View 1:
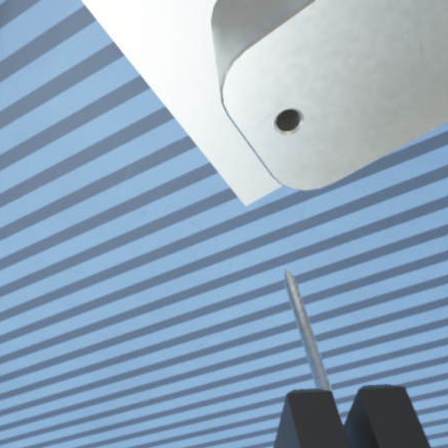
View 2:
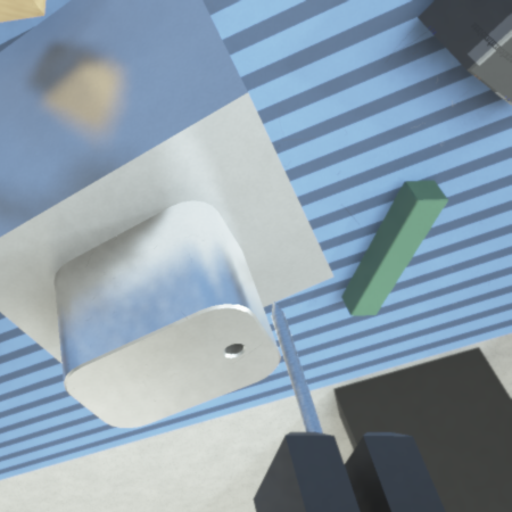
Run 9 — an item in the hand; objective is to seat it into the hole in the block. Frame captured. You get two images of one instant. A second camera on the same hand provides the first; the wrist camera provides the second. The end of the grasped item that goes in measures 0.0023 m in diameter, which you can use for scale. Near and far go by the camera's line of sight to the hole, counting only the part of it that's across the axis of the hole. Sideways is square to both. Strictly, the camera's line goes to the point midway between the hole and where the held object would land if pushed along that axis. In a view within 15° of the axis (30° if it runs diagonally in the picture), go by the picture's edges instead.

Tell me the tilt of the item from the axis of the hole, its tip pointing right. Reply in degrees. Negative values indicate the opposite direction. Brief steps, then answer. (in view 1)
Tip at x=286, y=268
20 mm back along its center line: x=311, y=348
If it were straight, that would be at x=302, y=345
The difference has a component of 7.5 px right
At about 6.03 px/mm, that's 7.5 / 6.03 = 1.2 mm
Its back end leans asin(1.2 / 20) = 3° that way, so its tip points left
Final answer: -3
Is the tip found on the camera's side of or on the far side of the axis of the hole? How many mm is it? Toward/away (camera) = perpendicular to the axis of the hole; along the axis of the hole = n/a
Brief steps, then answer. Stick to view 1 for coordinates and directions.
View 1: tip at x=286, y=268, hole at x=288, y=122
View 2: tip at x=273, y=302, hole at x=234, y=350
Let g be the gap along the axis, d the offset away from view 1's camera, and s the offset to the right in view 1
s ≈ -6.7 mm
In view 1 it looks 26.9 mm out along the axis: 0.5 g + 0.86 d + 0.05 s = 26.9
In view 2 it looks -6.4 mm out along the axis: 0.82 g - 0.56 d - 0.05 s = -6.4
Solving: g = 9.6 mm, d = 26.1 mm
Final answer: far side, 26.1 mm
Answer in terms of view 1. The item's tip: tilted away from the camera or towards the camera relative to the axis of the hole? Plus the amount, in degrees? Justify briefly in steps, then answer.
If it were straight, the item would be seen about 43° from end-on
It's seen about 48° from end-on
Its back end leans 48 - 43 = 5° away from the camera, so its tip points towards the camera
Final answer: towards, 5°
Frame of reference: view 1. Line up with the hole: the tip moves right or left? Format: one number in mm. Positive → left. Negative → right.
-6.7
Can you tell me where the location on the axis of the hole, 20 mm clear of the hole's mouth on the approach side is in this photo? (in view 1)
x=307, y=185
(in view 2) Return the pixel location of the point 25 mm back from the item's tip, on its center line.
x=309, y=417
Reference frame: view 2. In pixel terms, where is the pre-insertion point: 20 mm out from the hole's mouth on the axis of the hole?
x=259, y=428
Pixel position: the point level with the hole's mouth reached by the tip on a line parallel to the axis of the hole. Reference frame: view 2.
x=259, y=264
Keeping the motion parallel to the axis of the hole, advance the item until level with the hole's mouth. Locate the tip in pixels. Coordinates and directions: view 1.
x=279, y=238
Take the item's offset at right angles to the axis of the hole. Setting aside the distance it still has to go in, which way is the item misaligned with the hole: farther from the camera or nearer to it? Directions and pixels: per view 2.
Nearer
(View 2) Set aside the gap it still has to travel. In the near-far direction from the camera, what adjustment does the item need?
Move it farther from the camera.
